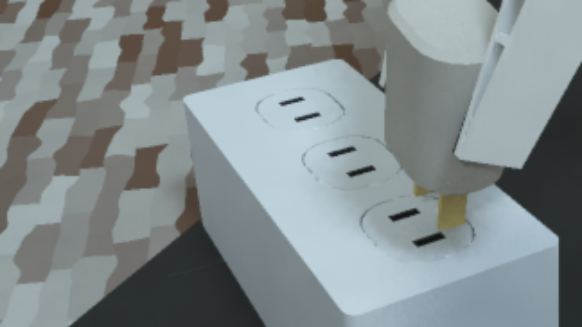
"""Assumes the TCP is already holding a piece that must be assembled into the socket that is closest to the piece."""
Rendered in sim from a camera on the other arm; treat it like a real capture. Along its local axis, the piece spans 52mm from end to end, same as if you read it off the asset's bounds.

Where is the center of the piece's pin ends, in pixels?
(438, 209)

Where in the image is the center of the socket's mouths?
(416, 226)

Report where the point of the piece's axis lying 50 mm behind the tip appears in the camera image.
(451, 24)

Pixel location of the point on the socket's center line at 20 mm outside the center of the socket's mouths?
(412, 153)

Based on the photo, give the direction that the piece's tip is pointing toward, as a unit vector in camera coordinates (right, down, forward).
[-0.03, 0.83, 0.55]

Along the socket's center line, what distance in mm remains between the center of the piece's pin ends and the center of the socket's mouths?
7.9 mm

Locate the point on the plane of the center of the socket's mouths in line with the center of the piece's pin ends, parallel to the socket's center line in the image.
(440, 238)

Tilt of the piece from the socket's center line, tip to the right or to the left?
left

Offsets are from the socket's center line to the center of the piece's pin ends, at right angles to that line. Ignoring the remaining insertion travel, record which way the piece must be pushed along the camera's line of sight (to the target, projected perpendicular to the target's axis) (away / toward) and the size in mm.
Away, 5.4 mm

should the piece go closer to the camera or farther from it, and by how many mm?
farther from the camera, 5.4 mm

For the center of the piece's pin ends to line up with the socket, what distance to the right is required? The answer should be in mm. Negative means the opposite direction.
-5.4

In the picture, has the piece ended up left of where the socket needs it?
No

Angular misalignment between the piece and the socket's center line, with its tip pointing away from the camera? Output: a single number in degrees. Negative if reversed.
10
